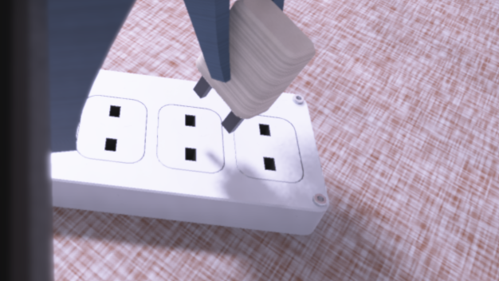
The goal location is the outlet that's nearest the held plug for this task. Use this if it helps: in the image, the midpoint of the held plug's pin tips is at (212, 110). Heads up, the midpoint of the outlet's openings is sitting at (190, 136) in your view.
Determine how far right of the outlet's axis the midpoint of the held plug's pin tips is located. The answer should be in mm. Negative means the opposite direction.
+7
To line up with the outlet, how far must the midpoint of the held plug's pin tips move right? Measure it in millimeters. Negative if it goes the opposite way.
-7
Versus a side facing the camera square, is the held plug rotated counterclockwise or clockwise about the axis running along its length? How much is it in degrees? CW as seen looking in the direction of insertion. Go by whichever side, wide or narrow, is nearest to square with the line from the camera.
21° clockwise
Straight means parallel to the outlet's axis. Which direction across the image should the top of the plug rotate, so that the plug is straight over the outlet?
Left
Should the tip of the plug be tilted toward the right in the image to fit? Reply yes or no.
yes
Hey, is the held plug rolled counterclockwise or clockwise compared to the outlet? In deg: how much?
41° counterclockwise
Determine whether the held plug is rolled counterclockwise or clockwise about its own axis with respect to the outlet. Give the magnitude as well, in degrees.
41° counterclockwise
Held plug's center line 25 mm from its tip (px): (238, 76)
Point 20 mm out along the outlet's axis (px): (197, 110)
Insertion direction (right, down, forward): [-0.12, 0.73, 0.67]
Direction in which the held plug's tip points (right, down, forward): [-0.37, 0.67, 0.64]
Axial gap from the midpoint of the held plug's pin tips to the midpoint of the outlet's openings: 22 mm
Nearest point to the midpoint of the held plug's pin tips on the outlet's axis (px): (198, 107)
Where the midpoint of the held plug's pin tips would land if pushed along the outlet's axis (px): (203, 139)
